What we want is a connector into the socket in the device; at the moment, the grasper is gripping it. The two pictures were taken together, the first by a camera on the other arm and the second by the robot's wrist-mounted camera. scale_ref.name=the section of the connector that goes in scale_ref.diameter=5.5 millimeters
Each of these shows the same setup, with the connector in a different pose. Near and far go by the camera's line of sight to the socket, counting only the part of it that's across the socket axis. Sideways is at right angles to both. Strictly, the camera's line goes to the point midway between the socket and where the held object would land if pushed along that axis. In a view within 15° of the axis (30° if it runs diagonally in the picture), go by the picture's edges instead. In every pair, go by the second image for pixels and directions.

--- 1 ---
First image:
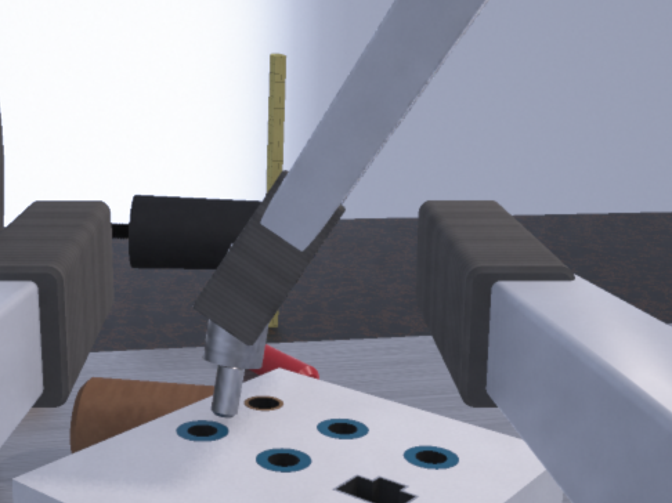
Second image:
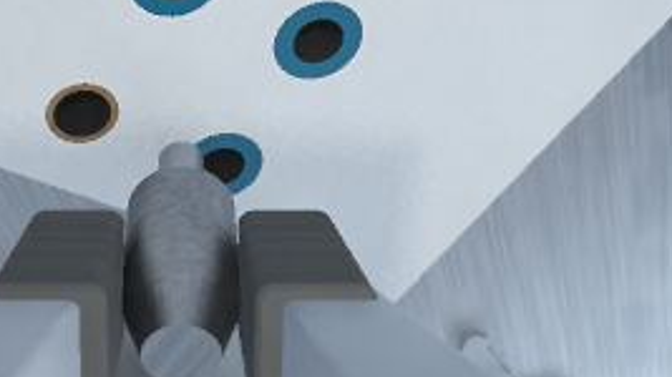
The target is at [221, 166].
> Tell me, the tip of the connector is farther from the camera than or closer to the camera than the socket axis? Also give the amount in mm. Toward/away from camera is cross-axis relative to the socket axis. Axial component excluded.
closer, 5 mm

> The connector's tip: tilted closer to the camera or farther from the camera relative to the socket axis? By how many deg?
farther, 9 degrees

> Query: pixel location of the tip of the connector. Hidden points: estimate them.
[181, 157]

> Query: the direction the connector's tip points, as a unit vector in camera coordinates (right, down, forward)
[0.00, -0.62, 0.79]

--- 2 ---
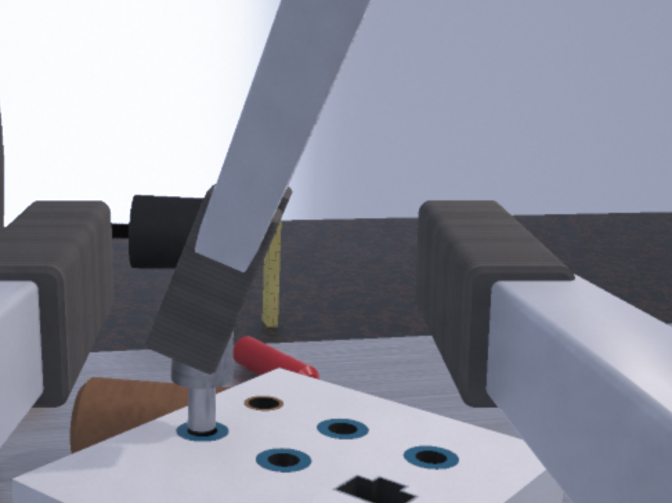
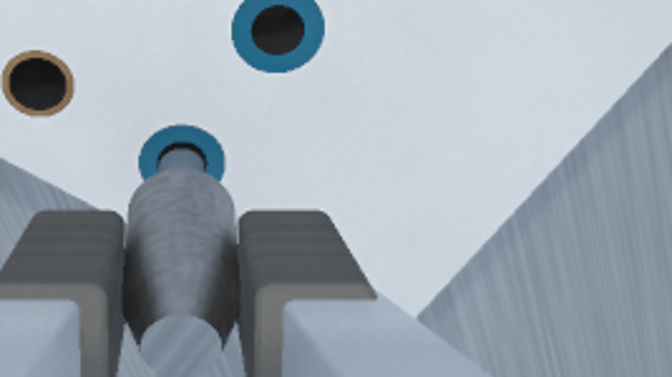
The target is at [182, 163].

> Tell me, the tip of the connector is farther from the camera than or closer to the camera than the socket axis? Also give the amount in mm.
0 mm

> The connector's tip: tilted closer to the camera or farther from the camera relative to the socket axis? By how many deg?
0 degrees

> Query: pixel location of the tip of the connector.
[181, 165]

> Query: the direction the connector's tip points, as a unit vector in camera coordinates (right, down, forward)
[0.00, -0.57, 0.82]

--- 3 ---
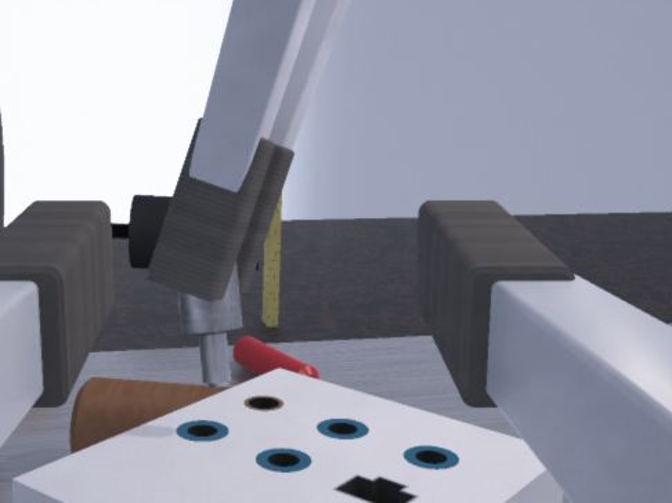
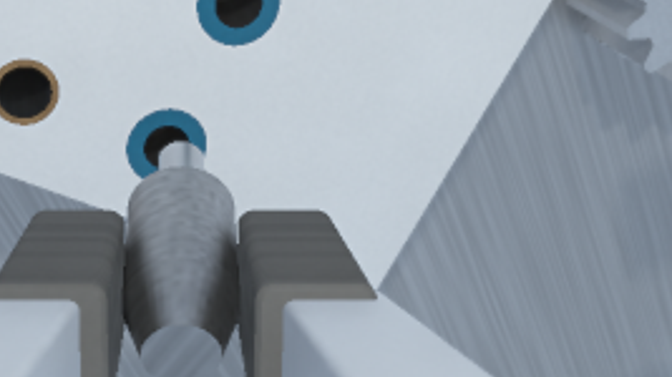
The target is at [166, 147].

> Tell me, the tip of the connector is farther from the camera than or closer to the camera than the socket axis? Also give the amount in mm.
closer, 3 mm

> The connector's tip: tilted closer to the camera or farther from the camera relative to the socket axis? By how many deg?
closer, 4 degrees

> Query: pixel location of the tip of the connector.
[181, 157]

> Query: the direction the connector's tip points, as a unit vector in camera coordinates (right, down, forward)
[0.00, -0.62, 0.79]

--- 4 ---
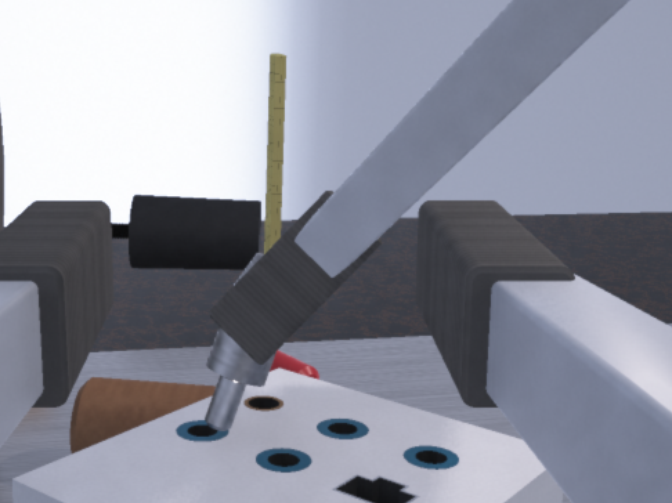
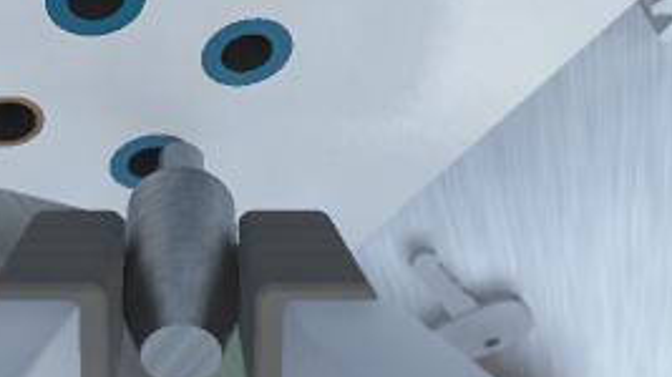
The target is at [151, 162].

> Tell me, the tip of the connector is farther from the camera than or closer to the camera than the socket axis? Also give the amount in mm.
closer, 3 mm

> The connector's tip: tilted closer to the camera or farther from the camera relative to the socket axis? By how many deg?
farther, 18 degrees

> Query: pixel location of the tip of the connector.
[181, 157]

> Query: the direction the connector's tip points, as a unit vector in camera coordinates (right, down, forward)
[0.00, -0.62, 0.79]

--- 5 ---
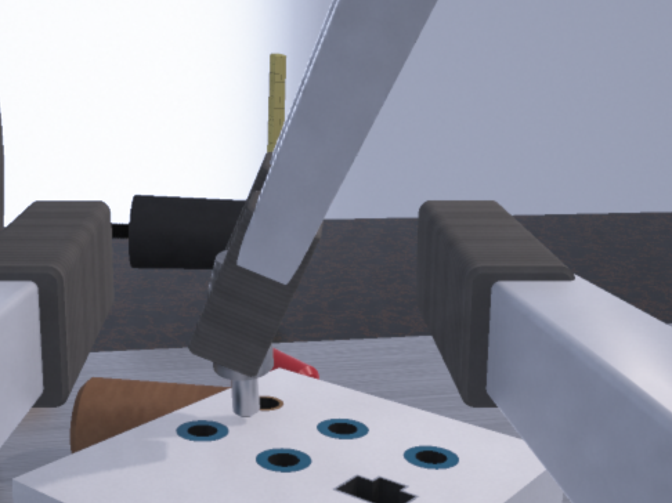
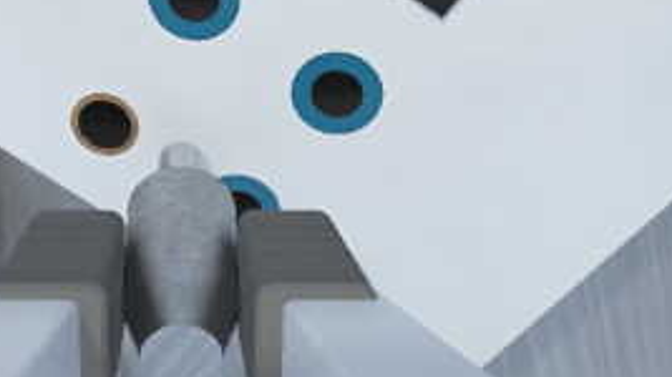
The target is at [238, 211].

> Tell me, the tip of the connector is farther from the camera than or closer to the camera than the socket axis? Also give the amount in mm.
closer, 6 mm

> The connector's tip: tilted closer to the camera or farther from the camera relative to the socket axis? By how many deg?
closer, 1 degree

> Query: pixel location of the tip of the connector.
[181, 157]

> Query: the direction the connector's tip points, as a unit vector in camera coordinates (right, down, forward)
[0.00, -0.62, 0.79]

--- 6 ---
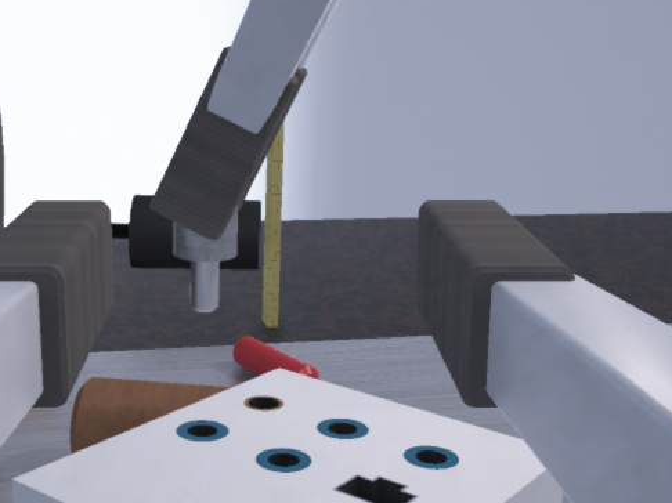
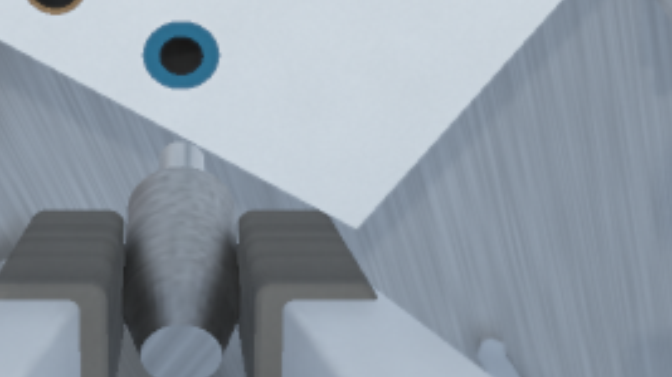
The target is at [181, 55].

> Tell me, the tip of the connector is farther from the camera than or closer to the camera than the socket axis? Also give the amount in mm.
0 mm

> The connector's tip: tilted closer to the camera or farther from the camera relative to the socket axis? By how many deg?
0 degrees

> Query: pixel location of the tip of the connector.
[181, 157]

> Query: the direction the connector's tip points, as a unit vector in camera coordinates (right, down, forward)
[0.00, -0.62, 0.79]
